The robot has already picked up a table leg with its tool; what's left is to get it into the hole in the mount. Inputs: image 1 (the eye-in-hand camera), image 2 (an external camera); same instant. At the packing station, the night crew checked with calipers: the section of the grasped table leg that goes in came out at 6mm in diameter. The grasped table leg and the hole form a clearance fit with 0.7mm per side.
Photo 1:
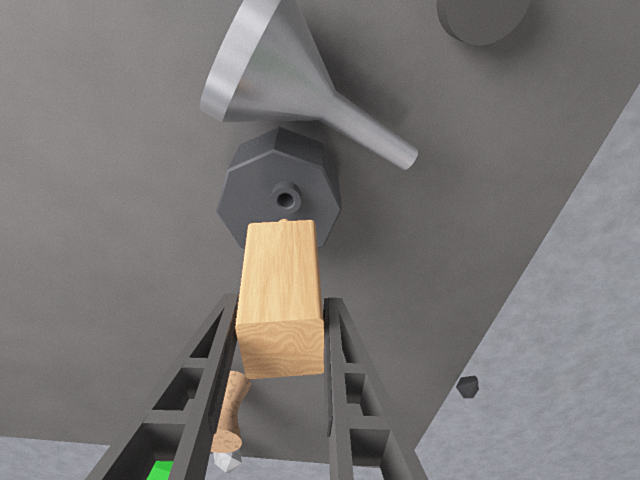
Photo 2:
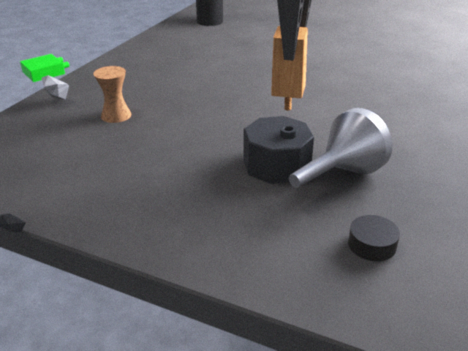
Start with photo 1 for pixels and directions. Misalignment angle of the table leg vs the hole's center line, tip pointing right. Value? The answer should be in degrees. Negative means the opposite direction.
-3.6

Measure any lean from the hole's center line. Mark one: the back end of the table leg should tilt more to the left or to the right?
left

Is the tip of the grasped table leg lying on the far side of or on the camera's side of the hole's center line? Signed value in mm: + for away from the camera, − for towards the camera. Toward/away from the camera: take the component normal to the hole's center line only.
1
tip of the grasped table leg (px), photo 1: (284,224)
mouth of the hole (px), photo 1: (285,201)
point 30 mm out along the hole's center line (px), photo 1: (280,235)
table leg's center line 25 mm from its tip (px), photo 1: (283,259)
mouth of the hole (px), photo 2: (288,128)
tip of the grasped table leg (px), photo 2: (287,109)
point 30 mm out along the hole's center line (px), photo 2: (290,97)
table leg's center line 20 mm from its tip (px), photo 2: (288,87)
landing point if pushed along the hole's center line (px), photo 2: (286,128)
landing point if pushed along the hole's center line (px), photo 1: (287,203)

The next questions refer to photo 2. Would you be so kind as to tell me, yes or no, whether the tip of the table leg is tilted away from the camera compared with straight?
Yes
